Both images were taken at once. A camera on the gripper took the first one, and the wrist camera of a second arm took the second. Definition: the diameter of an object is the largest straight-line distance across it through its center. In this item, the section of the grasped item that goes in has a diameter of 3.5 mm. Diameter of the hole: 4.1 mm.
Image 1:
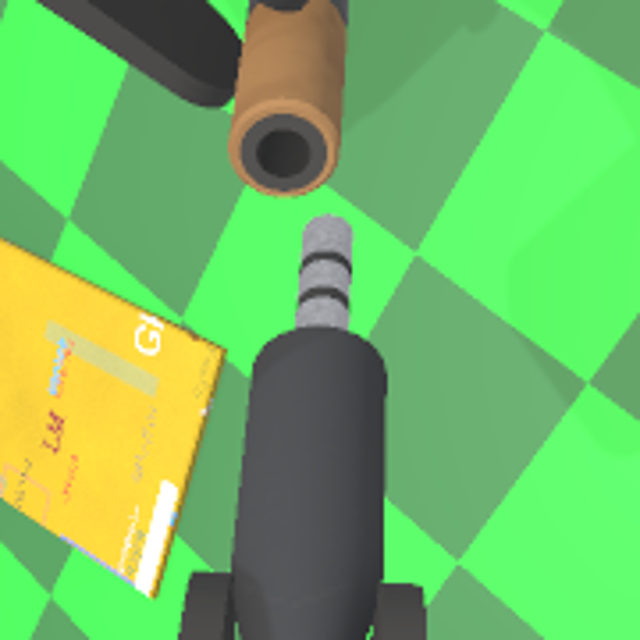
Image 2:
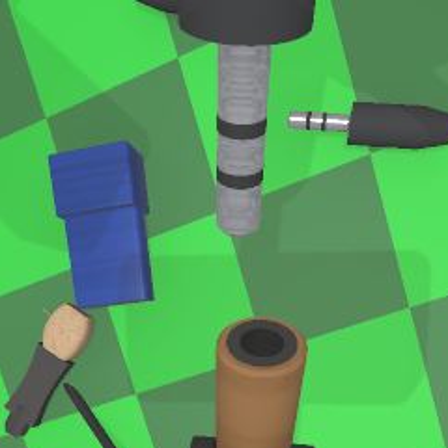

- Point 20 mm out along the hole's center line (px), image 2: (282, 102)
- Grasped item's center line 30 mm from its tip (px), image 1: (305, 586)
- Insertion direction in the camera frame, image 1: [0.09, -0.84, 0.54]
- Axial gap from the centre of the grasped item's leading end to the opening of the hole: 9.5 mm
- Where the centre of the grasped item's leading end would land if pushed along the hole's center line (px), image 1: (333, 146)
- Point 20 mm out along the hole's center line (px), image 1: (264, 343)
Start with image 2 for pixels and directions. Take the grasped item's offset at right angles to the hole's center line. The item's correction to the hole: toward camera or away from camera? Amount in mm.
Toward camera, 2.6 mm.
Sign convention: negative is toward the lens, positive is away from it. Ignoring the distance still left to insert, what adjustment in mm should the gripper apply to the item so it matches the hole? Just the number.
-2.6
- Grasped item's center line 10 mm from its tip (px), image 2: (242, 93)
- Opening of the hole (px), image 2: (262, 342)
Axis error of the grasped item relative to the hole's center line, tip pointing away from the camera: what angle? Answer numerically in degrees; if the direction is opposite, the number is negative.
0
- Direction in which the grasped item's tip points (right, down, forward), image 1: [0.09, -0.84, 0.54]
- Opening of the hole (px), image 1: (283, 153)
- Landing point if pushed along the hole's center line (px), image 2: (234, 322)
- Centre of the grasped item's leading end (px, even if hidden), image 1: (328, 230)
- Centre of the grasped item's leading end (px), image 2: (237, 229)
